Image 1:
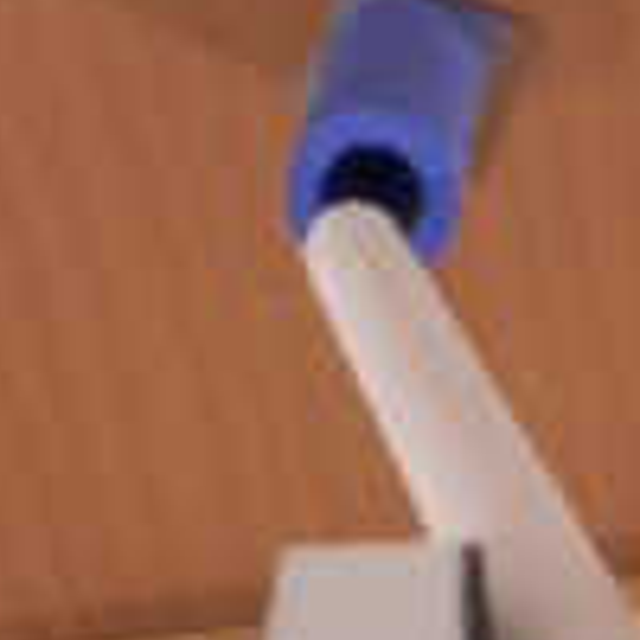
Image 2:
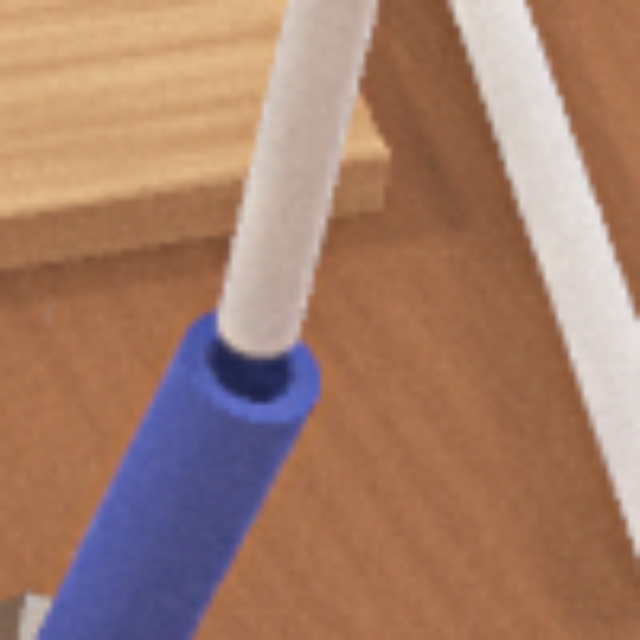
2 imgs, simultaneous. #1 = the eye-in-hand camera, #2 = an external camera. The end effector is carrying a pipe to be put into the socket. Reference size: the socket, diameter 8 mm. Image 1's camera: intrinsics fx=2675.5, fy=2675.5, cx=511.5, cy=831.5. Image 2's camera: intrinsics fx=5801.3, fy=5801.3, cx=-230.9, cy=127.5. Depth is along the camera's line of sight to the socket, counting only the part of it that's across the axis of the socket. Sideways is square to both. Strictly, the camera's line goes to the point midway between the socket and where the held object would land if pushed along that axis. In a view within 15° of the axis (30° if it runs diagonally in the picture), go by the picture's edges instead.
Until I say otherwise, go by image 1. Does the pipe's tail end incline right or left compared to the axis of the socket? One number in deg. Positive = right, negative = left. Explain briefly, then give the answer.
Tip at [353, 252]
50 mm back along its center line: [464, 457]
If it were straight, that would be at [301, 473]
The difference has a component of 154.3 px right
At about 16.47 px/mm, that's 154.3 / 16.47 = 9.4 mm
Its tail end leans asin(9.4 / 50) = 11° that way, so its tip points left
Answer: +11

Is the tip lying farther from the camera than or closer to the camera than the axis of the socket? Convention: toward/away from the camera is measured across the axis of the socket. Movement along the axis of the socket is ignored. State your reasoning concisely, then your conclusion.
Image 1: tip at [353, 252], socket at [371, 195]
Image 2: tip at [258, 323], socket at [251, 366]
Let g be the gap along the axis, d the offset away from image 1's camera, and s the offset to the right in image 1
s ≈ -0.4 mm
In image 1 it looks 4.5 mm out along the axis: 0.25 g + 0.97 d = 4.5
In image 2 it looks 3.8 mm out along the axis: 0.72 g + 0.65 d - 0.24 s = 3.8
Solving: g = 1.2 mm, d = 4.3 mm
Answer: Farther

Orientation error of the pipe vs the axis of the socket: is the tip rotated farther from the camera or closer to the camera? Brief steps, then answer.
Tip at [353, 252]
50 mm back along its center line: [464, 457]
If it were straight, that would be at [301, 473]
The difference has a component of 48.0 px closer to the camera
At about 15.56 px/mm, that's 48.0 / 15.56 = 3.1 mm
Its tail end leans asin(3.1 / 50) = 4° that way, so its tip points farther from the camera
Answer: Farther
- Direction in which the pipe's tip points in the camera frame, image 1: [-0.19, -0.44, 0.88]
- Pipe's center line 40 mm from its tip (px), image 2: [324, 35]
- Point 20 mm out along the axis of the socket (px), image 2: [324, 222]
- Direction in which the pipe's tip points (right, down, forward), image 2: [-0.08, 0.65, 0.76]
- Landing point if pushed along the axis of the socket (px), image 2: [254, 332]
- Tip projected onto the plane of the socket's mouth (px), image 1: [354, 247]
